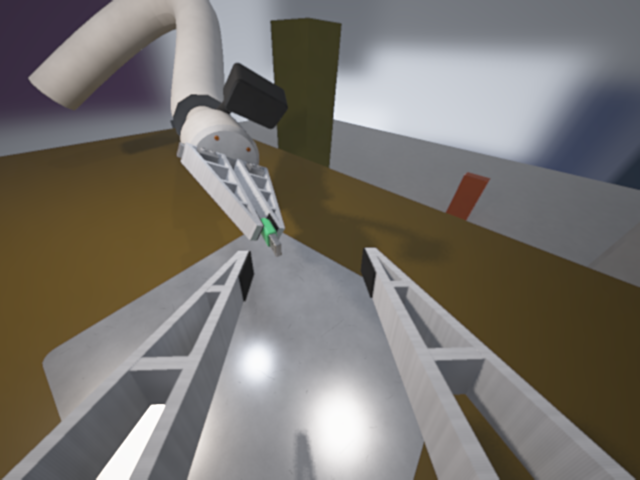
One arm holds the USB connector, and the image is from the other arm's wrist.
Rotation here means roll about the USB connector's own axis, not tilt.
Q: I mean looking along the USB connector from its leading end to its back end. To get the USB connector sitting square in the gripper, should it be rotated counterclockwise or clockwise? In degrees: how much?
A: Clockwise, 27.6°
